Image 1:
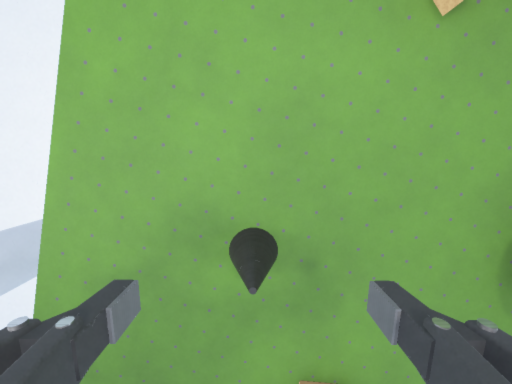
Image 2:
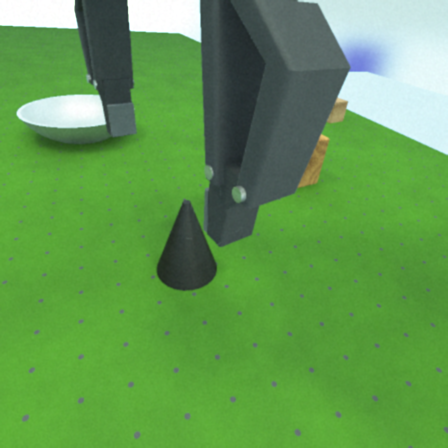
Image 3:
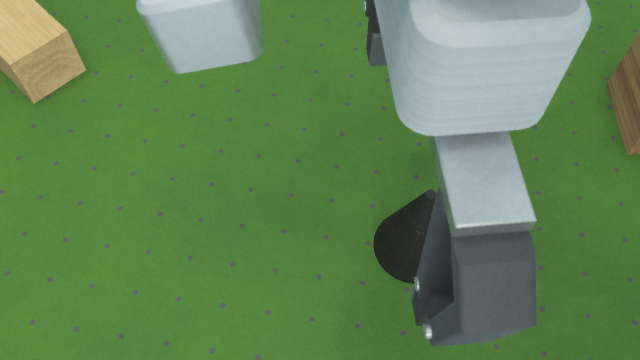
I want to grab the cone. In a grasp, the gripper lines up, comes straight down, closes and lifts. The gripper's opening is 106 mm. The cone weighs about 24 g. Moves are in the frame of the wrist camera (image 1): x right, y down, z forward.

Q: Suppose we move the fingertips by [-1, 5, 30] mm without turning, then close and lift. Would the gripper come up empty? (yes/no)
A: no

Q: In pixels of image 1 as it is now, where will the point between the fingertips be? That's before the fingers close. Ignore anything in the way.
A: [252, 279]

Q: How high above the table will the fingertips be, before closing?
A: 47 mm

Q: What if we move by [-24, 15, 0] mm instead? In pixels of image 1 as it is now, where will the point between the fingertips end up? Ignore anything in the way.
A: [202, 328]

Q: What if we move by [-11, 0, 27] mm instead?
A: [235, 272]
